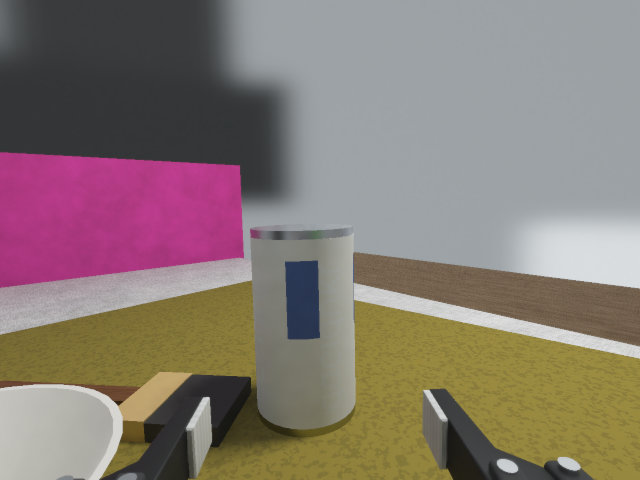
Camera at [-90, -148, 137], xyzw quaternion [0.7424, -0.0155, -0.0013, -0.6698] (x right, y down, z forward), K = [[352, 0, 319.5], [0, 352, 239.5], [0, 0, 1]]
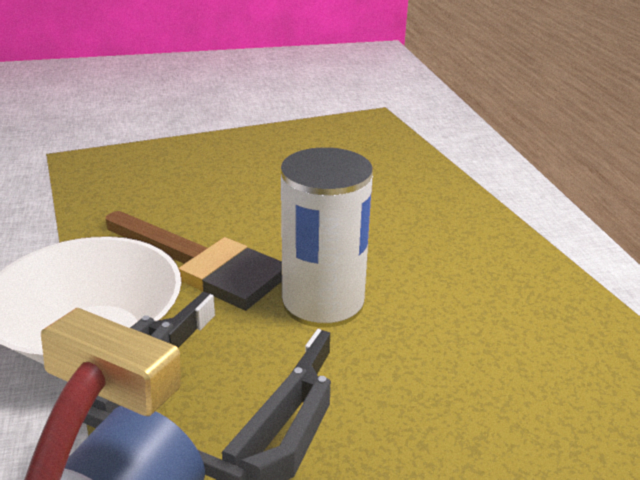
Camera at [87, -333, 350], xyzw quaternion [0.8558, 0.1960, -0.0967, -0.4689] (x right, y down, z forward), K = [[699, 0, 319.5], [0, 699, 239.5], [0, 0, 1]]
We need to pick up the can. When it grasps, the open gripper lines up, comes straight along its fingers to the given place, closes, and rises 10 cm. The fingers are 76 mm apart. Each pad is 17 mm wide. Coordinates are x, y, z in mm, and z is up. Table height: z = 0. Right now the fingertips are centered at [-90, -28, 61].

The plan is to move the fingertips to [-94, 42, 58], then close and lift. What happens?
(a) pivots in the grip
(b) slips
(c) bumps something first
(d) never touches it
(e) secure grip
d
